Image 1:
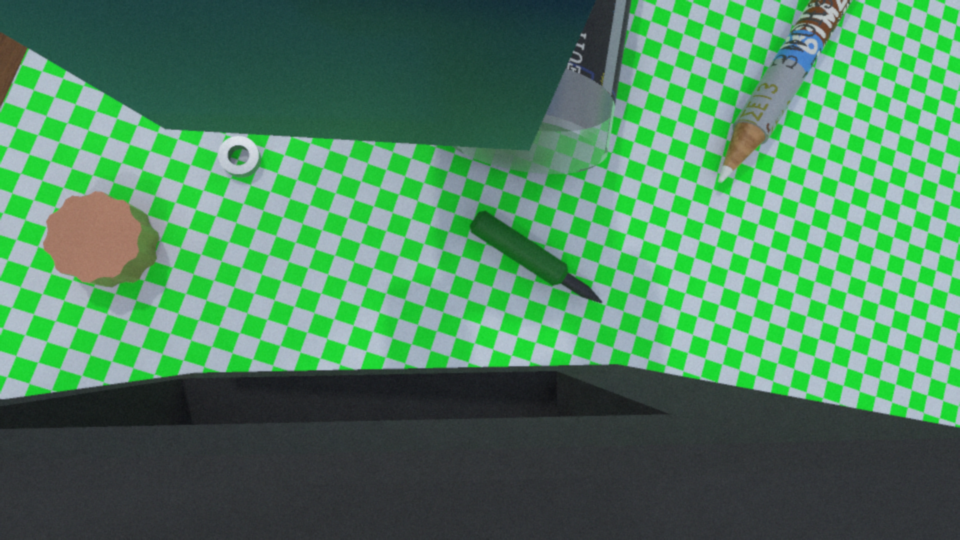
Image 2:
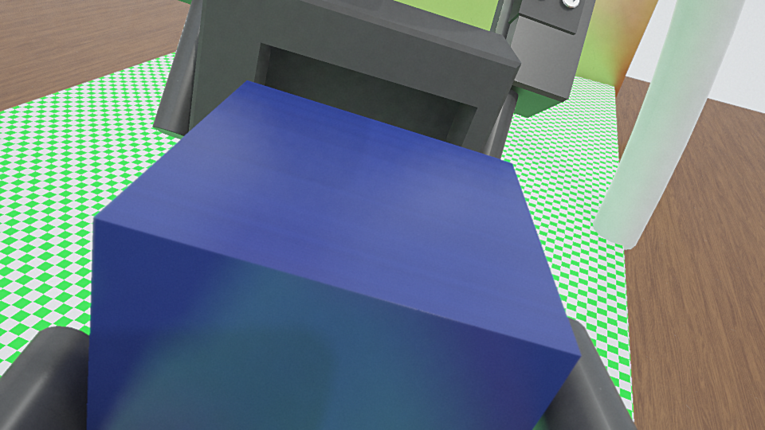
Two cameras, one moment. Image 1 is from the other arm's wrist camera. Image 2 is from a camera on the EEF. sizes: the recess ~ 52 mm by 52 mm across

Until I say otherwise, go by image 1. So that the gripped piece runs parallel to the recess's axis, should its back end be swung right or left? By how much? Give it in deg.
3.4° left

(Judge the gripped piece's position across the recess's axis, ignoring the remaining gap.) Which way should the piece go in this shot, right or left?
It should go right.

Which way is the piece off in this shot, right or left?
It's off to the left.

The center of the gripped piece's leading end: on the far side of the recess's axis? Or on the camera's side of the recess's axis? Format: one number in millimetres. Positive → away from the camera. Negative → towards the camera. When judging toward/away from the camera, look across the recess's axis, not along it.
-2.3

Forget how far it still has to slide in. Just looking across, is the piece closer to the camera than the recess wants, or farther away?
closer

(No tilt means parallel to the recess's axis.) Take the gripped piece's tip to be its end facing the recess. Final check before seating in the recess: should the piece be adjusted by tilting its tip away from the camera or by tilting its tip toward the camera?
It should be adjusted by tilting its tip 3.4° toward the camera.

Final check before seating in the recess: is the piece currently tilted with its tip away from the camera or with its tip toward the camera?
It is tilted with its tip 3.4° away from the camera.

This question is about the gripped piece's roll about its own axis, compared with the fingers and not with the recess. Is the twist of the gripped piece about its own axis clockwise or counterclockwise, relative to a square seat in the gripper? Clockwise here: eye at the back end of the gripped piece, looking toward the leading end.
Clockwise
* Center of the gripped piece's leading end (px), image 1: [306, 79]
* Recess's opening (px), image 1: [335, 389]
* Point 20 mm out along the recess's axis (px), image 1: [335, 194]
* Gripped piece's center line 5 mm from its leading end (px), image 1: [309, 30]
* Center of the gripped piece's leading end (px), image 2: [347, 234]
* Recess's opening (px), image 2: [344, 171]
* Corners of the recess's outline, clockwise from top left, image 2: [260, 42], [477, 107], [409, 271], [228, 226]
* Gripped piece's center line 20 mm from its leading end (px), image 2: [332, 295]
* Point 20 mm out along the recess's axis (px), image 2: [337, 213]
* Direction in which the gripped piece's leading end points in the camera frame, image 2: [0.07, -0.48, 0.87]
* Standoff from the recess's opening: 31.3 mm
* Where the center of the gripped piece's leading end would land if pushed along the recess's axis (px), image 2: [356, 164]
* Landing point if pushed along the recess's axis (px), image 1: [304, 392]
